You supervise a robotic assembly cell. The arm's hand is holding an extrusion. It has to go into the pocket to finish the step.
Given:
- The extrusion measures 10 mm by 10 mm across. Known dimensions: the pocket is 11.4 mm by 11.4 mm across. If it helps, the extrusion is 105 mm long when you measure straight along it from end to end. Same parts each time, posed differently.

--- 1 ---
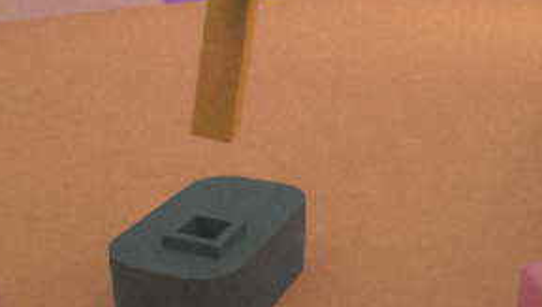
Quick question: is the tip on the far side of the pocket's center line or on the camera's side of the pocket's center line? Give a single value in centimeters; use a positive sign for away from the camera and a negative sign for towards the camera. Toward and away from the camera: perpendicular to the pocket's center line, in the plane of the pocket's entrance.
-0.18
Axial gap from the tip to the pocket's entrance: 2.65 cm

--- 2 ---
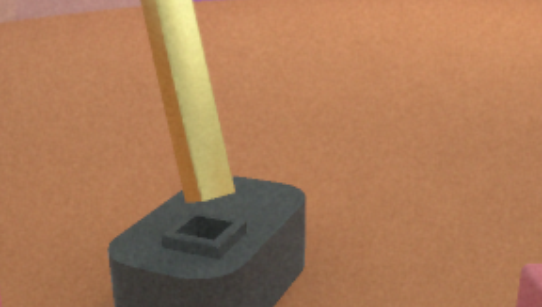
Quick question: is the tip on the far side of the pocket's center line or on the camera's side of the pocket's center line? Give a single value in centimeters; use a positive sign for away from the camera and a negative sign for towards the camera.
-0.15
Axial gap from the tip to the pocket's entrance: 0.90 cm

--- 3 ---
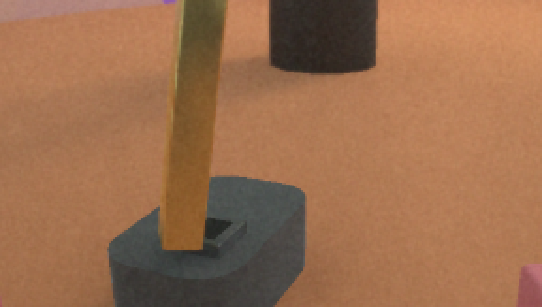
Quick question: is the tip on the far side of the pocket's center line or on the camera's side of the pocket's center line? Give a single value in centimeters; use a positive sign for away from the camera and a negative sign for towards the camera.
-0.98
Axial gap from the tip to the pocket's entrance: 0.14 cm

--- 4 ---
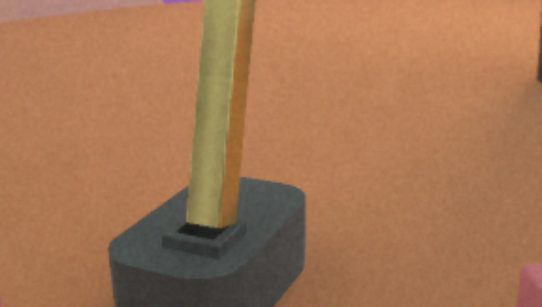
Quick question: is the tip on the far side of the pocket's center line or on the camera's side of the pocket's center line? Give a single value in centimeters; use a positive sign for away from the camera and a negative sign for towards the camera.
-0.03
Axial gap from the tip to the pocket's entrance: 0.15 cm

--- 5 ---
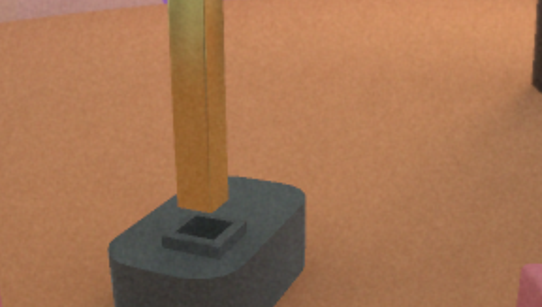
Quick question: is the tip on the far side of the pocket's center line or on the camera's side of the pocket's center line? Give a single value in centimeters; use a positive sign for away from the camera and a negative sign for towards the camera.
0.00
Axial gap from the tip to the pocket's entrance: 0.69 cm

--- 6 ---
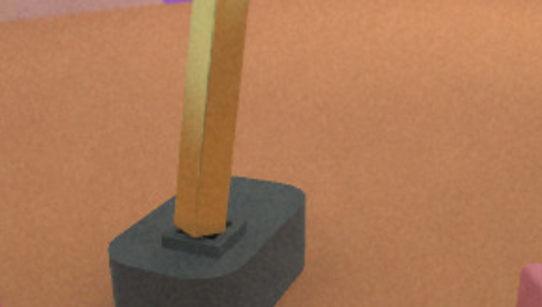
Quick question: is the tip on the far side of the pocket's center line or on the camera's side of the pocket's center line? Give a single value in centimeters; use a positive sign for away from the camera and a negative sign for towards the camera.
-0.21
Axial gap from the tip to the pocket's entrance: 0.09 cm

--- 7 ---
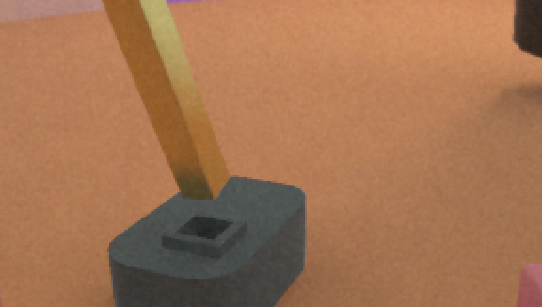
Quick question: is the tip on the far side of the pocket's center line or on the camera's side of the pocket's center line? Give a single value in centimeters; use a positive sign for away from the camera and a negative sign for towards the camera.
+0.16
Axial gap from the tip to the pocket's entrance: 1.05 cm

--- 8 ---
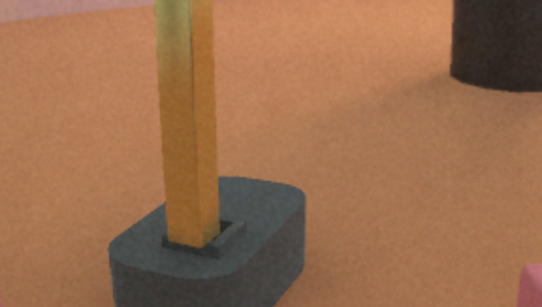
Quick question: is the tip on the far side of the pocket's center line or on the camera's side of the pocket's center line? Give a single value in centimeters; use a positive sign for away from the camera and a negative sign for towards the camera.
-0.57
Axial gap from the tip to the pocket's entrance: 0.03 cm
